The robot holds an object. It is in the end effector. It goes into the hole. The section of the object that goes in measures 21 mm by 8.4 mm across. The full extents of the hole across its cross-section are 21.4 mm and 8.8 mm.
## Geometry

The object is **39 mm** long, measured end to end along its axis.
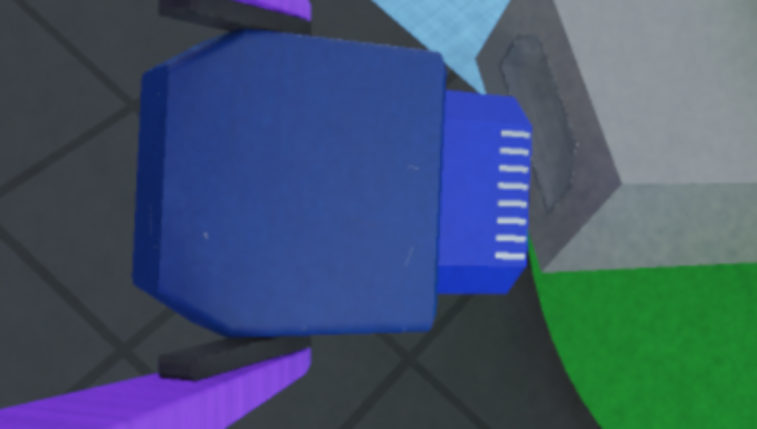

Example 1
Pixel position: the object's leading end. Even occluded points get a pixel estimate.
(508, 194)
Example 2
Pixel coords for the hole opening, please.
(539, 113)
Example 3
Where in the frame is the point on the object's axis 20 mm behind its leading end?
(338, 187)
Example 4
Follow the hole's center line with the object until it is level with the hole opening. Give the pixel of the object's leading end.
(580, 193)
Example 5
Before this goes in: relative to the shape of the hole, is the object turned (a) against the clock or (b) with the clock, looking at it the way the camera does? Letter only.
b
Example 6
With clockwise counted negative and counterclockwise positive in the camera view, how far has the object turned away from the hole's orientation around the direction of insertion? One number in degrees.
-33°
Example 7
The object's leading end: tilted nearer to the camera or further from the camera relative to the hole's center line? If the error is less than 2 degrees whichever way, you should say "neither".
Further
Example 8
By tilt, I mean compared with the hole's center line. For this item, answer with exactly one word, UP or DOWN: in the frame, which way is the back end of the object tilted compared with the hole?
UP
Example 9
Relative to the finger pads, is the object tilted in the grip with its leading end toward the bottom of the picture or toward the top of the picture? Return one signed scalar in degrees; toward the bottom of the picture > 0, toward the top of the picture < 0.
3
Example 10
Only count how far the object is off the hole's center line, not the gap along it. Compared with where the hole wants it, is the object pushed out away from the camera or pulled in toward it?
Pulled in
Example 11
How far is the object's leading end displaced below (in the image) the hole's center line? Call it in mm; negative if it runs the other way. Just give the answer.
9.3
